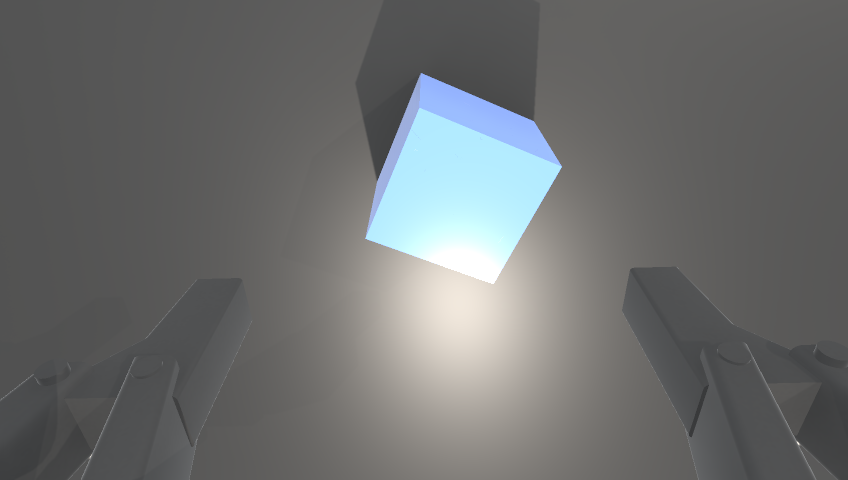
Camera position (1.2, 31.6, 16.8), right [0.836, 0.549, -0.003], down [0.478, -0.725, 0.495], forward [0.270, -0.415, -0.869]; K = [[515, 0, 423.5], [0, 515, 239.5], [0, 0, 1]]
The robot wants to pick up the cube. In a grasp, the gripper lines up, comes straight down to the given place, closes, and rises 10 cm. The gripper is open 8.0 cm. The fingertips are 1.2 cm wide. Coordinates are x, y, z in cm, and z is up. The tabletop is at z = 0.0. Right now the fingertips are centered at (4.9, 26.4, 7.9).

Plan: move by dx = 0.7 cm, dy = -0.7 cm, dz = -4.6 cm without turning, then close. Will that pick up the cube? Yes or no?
Yes

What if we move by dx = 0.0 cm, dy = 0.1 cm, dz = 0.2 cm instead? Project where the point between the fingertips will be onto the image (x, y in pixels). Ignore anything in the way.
(438, 298)

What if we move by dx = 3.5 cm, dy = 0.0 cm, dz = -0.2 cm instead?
(561, 359)

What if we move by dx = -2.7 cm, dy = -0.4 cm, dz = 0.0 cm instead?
(312, 250)

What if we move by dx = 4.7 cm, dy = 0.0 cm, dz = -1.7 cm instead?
(581, 337)

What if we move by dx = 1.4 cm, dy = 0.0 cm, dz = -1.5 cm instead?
(481, 285)

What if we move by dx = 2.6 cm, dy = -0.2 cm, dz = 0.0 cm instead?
(525, 351)

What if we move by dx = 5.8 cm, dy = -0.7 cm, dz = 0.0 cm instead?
(616, 420)
